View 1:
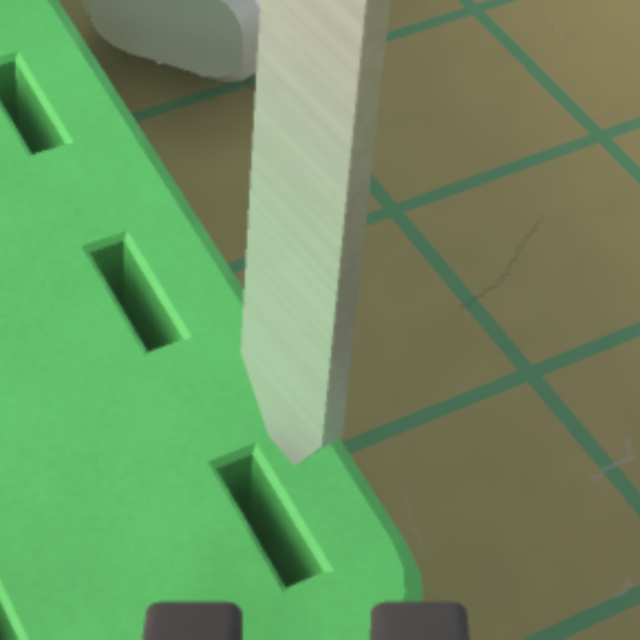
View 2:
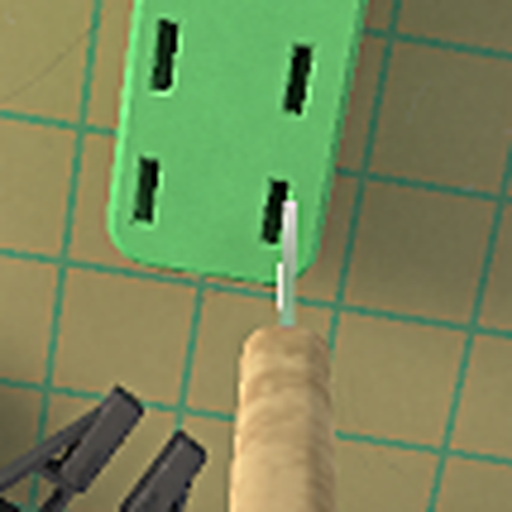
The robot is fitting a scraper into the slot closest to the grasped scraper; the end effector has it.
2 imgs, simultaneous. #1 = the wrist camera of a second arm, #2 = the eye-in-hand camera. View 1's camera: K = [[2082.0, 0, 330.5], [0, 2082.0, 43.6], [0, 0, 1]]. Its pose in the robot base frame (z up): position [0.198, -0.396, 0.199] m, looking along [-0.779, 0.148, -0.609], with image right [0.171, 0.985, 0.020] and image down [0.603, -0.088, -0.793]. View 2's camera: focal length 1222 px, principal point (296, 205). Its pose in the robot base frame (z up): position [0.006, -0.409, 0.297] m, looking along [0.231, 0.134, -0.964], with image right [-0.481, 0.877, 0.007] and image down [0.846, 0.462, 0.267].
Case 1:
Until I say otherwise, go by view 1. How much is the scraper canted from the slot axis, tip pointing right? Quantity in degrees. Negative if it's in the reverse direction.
1
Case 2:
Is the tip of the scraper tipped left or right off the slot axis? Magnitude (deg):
right, 1°
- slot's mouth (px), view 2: (275, 213)
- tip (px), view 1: (286, 447)
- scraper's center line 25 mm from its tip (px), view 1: (301, 266)
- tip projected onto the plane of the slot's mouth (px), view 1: (282, 485)
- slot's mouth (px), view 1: (269, 515)
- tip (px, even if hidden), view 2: (288, 216)
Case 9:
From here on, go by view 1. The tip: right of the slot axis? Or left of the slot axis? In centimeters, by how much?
right, 0.1 cm
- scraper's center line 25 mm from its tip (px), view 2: (287, 262)
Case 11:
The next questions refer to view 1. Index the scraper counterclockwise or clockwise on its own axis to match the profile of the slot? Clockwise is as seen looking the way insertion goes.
clockwise
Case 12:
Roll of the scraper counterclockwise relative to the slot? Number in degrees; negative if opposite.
7
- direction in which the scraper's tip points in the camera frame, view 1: [-0.07, 0.75, 0.66]
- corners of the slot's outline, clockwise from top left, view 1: (216, 464), (253, 449), (324, 568), (286, 584)
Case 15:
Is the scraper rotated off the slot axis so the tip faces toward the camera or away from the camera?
toward
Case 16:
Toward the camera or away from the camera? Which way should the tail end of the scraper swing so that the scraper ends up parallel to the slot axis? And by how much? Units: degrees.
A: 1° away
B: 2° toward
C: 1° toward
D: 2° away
B
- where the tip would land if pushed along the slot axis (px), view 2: (289, 205)
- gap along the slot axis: 0.6 cm
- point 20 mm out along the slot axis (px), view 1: (281, 385)
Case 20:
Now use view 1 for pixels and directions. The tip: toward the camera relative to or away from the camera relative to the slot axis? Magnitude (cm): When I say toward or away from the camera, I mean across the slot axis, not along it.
away, 0.3 cm
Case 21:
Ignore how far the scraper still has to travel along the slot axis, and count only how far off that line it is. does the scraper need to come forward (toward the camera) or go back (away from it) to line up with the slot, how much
forward, 3 mm
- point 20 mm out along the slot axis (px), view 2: (272, 251)
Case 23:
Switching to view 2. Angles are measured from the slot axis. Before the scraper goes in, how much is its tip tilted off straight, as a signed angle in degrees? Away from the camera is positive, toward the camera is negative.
+2°
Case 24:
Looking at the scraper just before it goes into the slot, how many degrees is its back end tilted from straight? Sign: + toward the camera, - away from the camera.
+2°
